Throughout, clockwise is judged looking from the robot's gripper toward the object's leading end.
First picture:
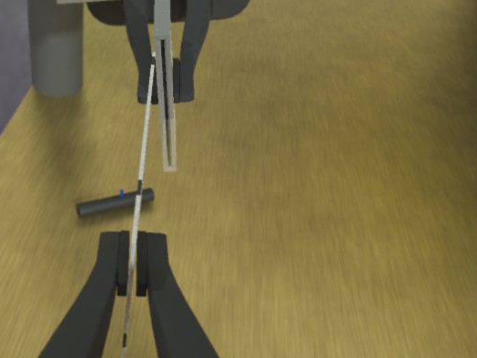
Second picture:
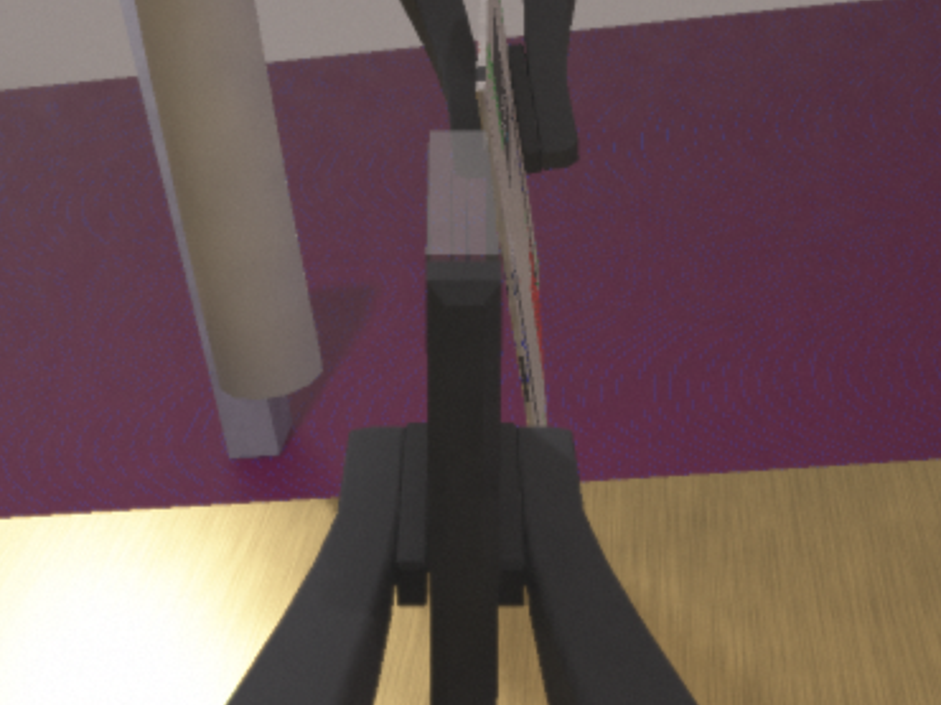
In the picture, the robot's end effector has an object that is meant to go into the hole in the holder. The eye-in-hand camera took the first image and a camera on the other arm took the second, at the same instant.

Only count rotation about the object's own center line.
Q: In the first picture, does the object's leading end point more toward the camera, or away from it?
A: Away
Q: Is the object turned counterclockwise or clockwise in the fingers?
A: Clockwise
